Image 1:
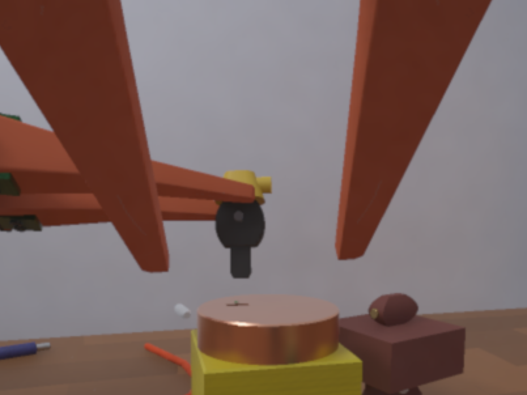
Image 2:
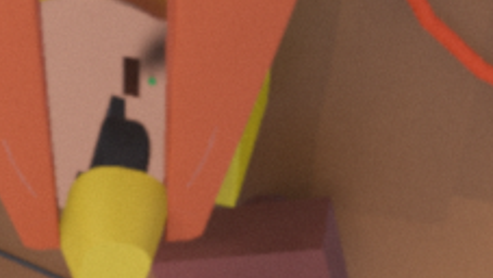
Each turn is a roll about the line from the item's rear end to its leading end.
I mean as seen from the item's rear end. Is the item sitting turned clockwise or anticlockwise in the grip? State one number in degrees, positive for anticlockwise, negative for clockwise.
-15
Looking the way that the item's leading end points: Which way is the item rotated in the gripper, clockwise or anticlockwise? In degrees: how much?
15 degrees clockwise
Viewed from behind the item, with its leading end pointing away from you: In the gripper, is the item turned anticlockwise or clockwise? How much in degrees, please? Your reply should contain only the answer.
15 degrees clockwise
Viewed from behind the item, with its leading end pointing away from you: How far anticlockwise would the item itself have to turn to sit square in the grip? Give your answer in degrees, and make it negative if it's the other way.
+15
